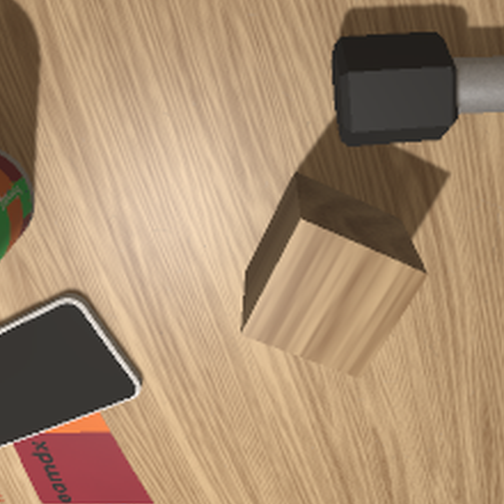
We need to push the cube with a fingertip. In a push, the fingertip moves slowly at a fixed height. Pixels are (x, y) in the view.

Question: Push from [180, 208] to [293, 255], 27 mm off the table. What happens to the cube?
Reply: It slides along with almost no turn.
